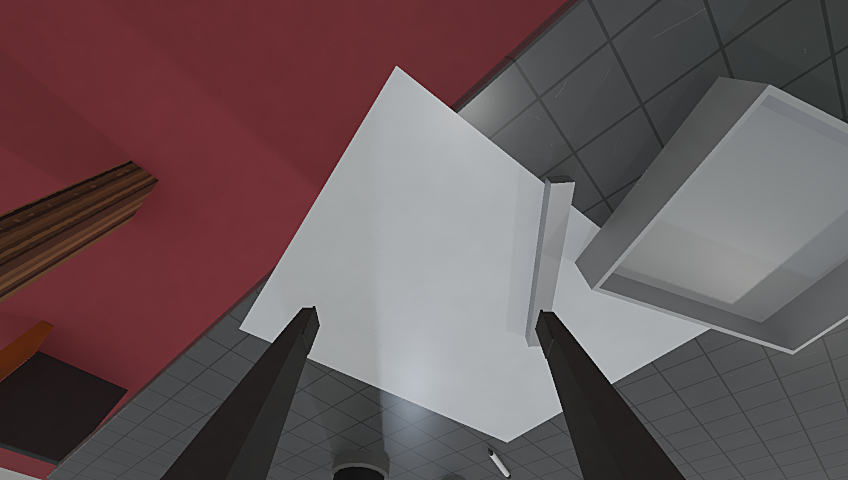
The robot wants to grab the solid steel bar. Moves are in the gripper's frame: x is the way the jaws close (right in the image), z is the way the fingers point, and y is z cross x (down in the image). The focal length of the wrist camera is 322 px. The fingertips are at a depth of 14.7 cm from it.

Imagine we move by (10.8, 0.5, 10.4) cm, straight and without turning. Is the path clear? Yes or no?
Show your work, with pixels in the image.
Path of the gripper's tip: (427, 317) to (576, 218)
Height above the table: 13.3 cm to 2.9 cm
After 13.9 cm, a finger hits the tray at (641, 231).
Answer: No

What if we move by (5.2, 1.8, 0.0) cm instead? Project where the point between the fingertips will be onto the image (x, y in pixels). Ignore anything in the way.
(533, 345)

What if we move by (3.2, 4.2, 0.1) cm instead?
(487, 374)
